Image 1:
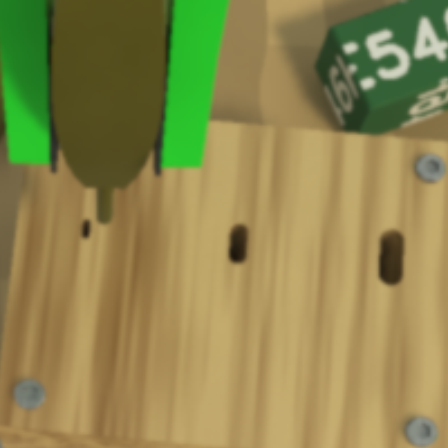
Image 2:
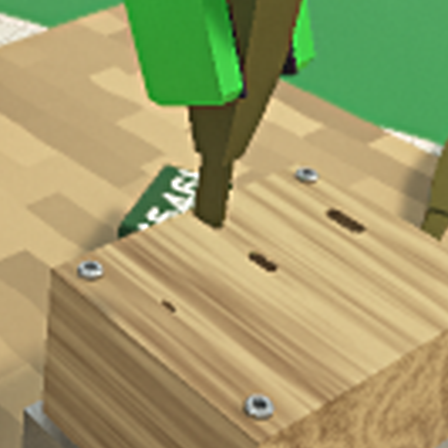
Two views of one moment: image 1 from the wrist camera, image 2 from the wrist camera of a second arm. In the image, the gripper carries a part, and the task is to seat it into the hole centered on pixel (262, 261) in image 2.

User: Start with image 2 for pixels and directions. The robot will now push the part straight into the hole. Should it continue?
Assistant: No. Roll the part 4.0° clockwise, as seen from its upper end. Shift the part 11.4 mm right and 19.6 mm away from the camera. Then slide it straight in.
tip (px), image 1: (104, 204)
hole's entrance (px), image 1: (238, 242)
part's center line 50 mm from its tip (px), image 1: (109, 31)
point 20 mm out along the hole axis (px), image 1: (254, 198)
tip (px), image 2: (207, 220)
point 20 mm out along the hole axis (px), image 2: (278, 177)
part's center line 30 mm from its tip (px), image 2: (231, 70)
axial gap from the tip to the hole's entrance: 20.6 mm
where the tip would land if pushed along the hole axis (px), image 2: (193, 309)
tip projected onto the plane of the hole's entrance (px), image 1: (103, 250)
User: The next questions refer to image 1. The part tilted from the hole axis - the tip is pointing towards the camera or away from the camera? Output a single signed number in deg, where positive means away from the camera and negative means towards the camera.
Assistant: 0.0
